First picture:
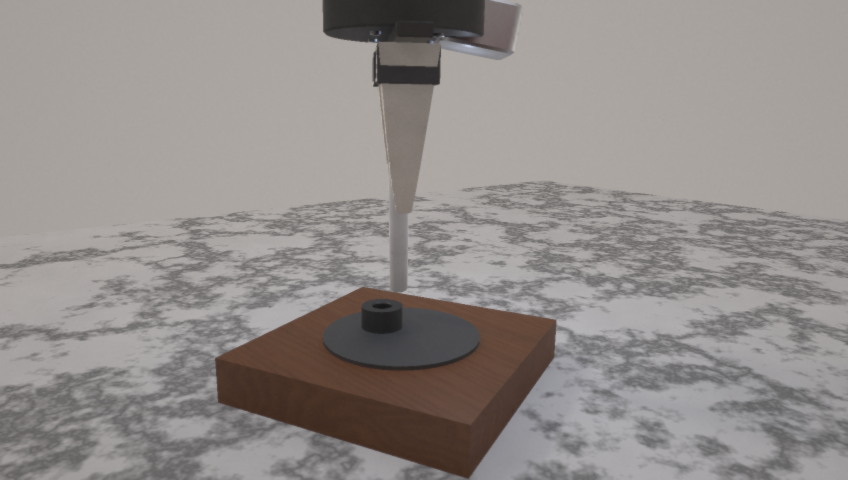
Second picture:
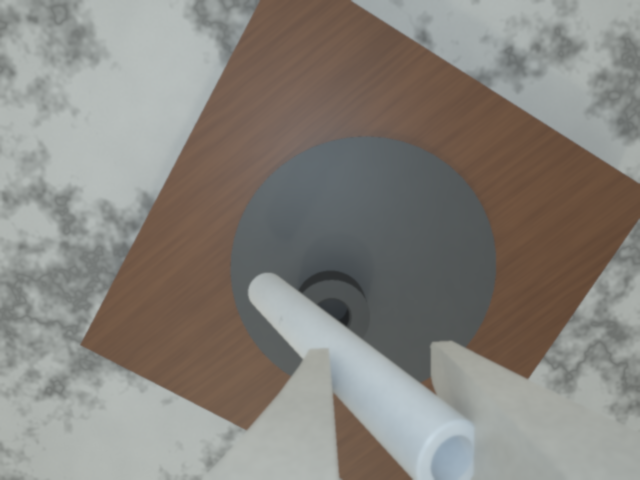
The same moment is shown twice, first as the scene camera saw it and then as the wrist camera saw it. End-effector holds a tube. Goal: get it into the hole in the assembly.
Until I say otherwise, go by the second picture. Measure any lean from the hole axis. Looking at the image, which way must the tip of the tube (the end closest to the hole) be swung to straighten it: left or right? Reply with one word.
right
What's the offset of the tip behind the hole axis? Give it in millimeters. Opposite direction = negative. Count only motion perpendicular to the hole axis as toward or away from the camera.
-7
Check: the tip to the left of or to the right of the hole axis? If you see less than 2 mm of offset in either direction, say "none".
left
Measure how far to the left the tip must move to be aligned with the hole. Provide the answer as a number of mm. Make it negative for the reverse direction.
-19
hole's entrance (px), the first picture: (382, 305)
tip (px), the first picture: (398, 286)
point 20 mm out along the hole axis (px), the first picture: (382, 269)
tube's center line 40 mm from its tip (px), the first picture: (398, 228)
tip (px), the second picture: (266, 290)
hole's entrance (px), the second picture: (331, 317)
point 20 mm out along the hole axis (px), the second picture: (334, 344)
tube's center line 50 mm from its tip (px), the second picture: (348, 364)
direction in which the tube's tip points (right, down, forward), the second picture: [-0.40, -0.17, 0.90]
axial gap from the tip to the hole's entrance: 5 mm
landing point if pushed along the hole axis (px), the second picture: (268, 286)
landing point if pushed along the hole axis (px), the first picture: (398, 294)
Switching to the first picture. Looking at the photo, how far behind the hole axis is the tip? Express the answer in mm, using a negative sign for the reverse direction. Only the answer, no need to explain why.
18
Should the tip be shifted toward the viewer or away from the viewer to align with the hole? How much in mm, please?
toward, 18 mm
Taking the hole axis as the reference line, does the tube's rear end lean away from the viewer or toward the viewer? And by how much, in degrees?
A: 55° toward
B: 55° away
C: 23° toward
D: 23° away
C
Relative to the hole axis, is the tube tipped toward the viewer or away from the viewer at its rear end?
toward
